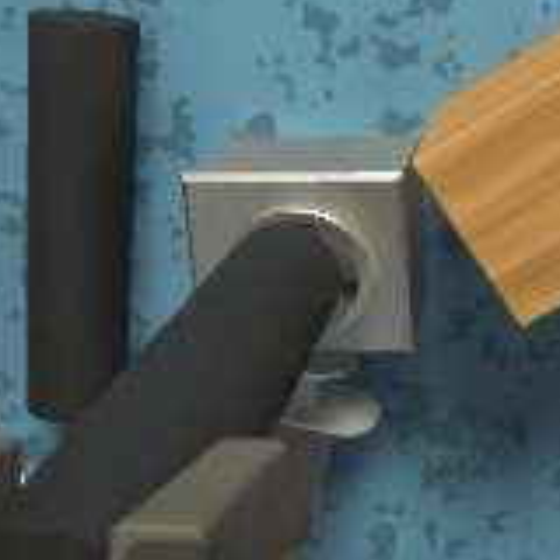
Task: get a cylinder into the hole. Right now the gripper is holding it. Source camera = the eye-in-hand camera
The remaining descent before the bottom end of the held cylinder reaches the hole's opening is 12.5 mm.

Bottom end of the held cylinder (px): (284, 278)
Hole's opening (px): (299, 279)
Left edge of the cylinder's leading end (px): (226, 278)
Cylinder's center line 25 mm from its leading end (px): (252, 325)
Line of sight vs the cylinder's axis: 26°
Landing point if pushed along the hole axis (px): (298, 258)
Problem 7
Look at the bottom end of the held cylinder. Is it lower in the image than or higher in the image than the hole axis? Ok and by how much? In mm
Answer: 5 mm higher
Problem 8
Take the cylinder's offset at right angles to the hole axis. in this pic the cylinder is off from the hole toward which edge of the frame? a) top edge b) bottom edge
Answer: a
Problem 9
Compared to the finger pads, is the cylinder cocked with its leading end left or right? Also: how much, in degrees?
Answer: 0°
